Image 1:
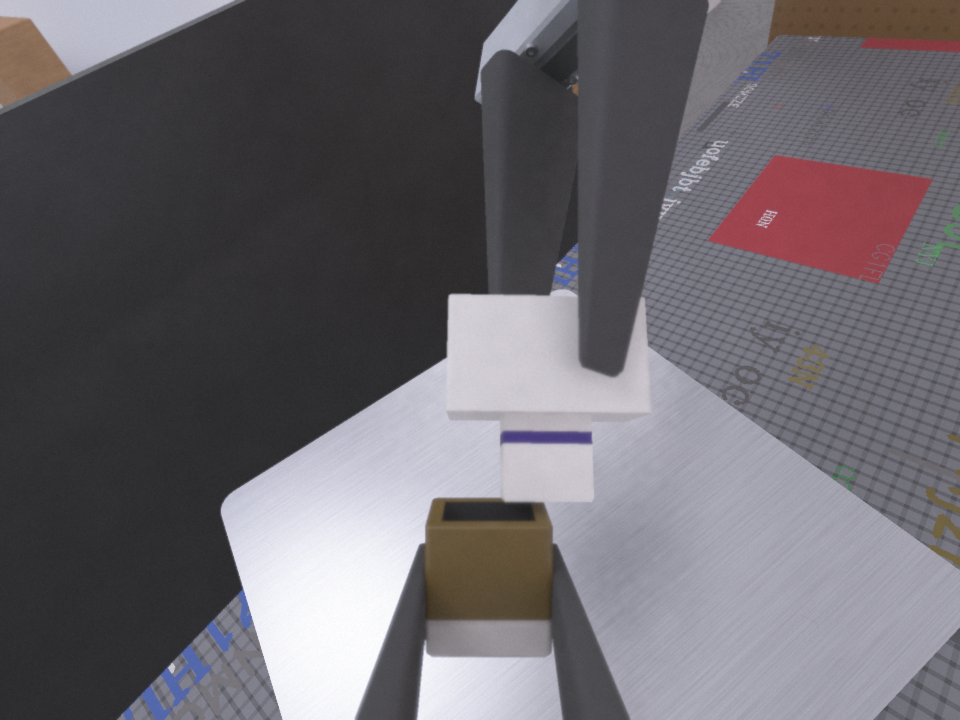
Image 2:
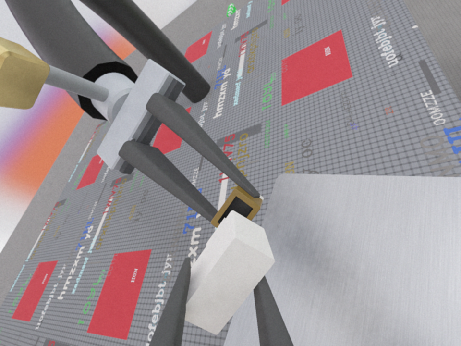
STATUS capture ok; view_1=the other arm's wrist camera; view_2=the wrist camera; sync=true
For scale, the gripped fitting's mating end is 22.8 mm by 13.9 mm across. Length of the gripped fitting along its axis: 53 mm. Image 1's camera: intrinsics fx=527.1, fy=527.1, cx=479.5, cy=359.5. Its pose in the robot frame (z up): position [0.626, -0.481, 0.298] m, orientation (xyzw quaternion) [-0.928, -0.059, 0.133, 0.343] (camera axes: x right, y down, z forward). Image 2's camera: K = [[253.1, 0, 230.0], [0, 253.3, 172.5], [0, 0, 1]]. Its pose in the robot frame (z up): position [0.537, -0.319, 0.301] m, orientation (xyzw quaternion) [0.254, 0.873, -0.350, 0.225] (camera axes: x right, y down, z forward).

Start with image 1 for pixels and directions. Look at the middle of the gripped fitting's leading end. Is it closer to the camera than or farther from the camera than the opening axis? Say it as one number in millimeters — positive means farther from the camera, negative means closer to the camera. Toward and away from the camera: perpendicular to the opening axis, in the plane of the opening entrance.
3
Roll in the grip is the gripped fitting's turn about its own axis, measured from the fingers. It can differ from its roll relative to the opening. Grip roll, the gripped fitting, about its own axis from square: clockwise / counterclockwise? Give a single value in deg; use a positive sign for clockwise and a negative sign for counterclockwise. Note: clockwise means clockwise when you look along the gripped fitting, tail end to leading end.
31
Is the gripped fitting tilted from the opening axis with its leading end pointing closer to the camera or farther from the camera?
closer
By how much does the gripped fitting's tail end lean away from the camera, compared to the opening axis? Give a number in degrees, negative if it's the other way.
16
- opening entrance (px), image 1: [488, 511]
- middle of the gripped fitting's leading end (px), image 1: [545, 500]
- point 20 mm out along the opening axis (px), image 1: [488, 435]
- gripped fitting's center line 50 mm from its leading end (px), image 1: [541, 318]
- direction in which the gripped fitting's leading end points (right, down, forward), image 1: [-0.01, 0.98, -0.22]
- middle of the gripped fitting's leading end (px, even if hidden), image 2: [224, 234]
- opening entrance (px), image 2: [234, 215]
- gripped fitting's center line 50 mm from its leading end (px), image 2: [225, 285]
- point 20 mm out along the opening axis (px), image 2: [229, 224]
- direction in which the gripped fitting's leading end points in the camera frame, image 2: [-0.04, -0.27, 0.96]
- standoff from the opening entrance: 2 mm
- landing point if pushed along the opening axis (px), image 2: [224, 233]
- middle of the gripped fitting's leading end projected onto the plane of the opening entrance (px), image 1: [544, 508]
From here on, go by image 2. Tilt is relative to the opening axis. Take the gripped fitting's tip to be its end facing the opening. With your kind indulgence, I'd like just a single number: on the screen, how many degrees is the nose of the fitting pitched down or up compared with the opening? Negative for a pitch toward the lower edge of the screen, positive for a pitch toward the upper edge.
+10°
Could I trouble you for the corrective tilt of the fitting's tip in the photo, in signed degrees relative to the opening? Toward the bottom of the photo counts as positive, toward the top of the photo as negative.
+10°
